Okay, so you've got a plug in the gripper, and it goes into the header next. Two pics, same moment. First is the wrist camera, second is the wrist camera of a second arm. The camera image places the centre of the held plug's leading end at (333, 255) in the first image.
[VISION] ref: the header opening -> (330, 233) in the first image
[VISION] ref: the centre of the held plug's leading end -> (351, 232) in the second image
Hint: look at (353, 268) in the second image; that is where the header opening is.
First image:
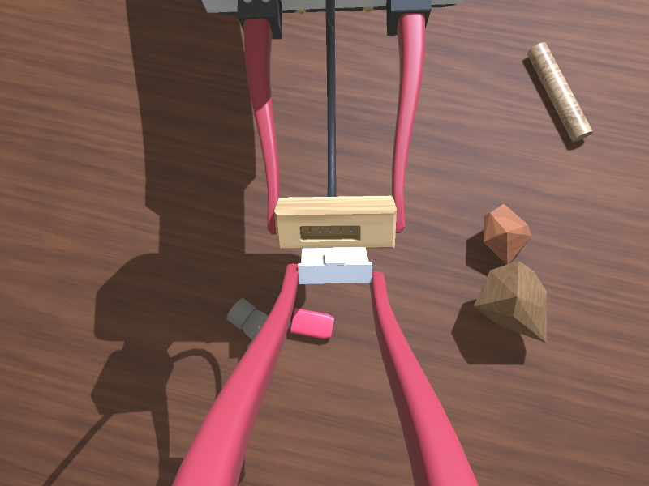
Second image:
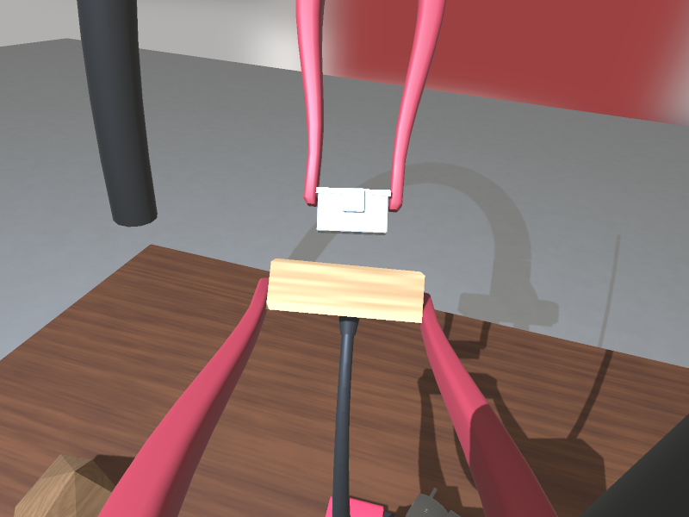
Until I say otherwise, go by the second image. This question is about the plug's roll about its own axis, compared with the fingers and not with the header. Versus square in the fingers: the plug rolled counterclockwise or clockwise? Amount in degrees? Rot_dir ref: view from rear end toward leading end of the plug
6° counterclockwise
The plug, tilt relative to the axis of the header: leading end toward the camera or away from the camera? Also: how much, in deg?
2° away
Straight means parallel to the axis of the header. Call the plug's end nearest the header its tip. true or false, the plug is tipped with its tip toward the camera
false
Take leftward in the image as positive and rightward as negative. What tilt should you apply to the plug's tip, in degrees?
3°
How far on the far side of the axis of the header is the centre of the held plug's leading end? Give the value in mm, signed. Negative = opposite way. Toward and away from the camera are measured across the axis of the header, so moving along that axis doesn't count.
3
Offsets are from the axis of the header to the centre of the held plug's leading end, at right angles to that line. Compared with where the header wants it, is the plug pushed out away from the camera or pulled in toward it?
Pushed out
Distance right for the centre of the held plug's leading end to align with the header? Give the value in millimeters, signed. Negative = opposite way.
2
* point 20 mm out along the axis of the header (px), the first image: (328, 258)
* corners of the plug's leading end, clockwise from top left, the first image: (301, 248), (365, 246), (365, 262), (302, 263)
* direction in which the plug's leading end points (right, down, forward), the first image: [-0.02, -0.42, 0.91]
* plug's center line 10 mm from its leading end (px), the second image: (352, 204)
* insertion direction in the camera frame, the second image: [-0.09, 0.99, -0.13]
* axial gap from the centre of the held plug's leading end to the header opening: 12 mm
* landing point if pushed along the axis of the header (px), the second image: (348, 268)
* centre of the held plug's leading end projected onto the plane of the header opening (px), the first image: (334, 240)
